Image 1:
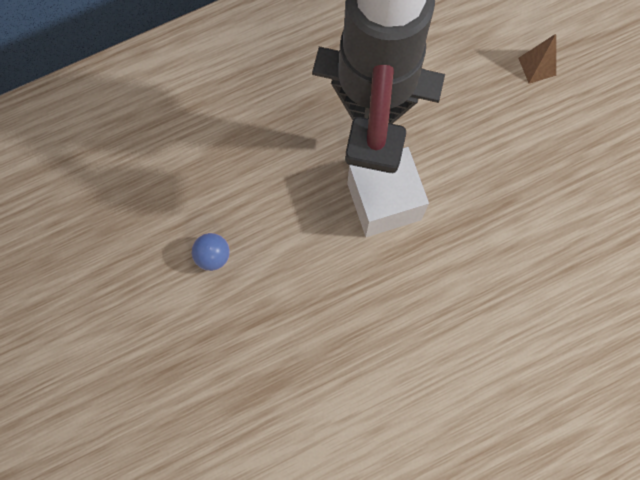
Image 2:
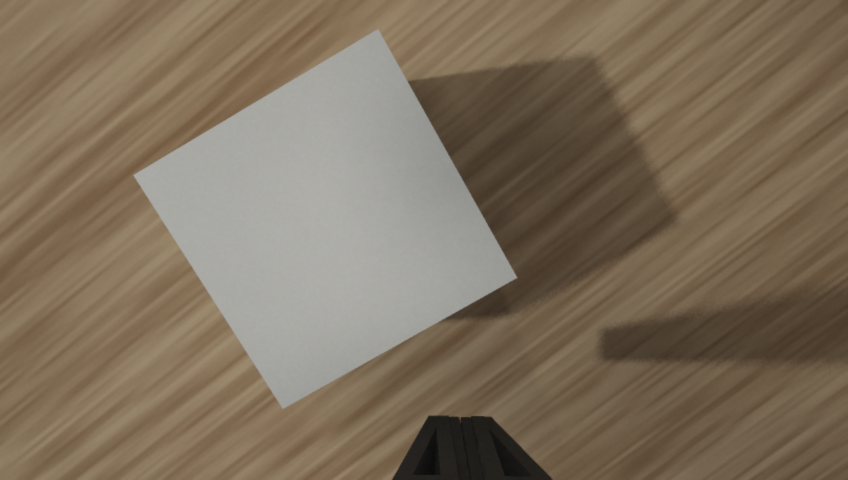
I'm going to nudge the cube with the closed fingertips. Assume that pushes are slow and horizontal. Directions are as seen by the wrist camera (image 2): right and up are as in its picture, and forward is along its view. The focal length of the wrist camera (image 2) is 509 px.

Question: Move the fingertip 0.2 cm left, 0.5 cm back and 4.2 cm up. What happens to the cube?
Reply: It slides, and turns counterclockwise by about 25° (seen from above).

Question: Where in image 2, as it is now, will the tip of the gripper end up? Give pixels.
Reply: (450, 241)

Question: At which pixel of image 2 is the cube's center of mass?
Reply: (347, 216)

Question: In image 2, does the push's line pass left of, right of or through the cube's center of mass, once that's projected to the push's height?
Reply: Right of it

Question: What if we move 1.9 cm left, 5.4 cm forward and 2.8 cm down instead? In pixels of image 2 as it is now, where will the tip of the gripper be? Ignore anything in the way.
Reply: (387, 460)

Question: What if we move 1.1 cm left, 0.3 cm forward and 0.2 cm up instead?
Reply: (408, 425)
